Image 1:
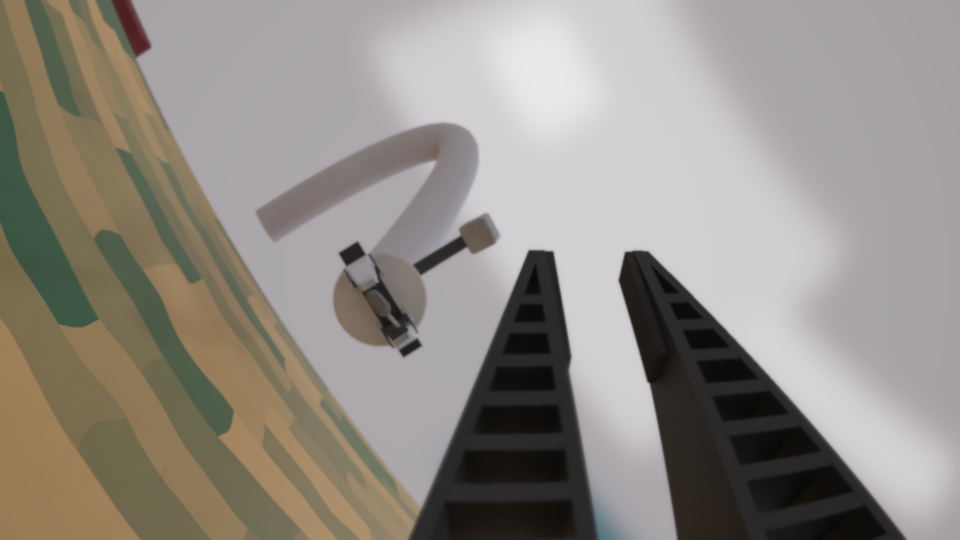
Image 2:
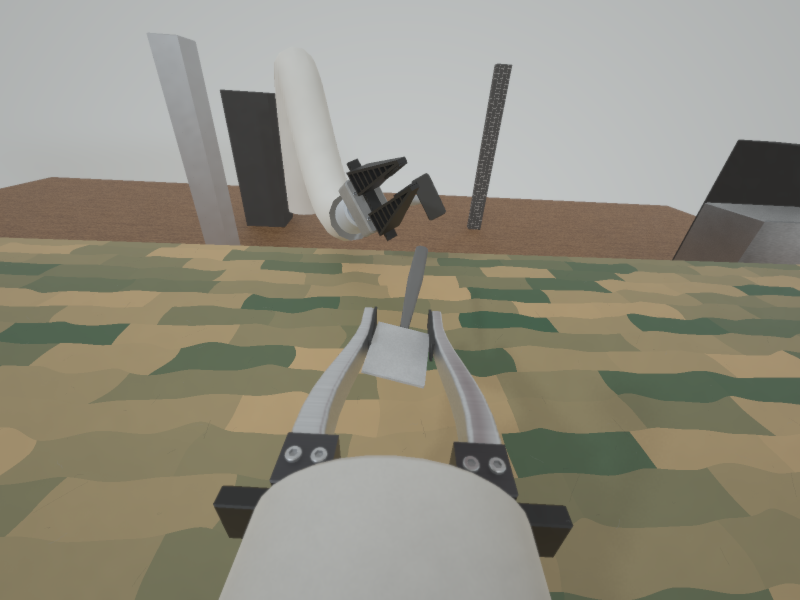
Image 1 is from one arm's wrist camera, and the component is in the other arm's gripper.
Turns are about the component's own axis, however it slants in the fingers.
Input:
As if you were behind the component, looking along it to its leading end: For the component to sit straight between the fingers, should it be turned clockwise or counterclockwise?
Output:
Counterclockwise
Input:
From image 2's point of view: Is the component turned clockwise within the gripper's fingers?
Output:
Yes
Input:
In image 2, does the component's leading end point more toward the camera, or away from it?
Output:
Away
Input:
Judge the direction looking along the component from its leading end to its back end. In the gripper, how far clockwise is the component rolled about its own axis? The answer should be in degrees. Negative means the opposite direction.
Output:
-9
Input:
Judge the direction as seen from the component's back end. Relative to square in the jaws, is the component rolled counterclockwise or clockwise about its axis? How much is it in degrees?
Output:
Clockwise, 9°
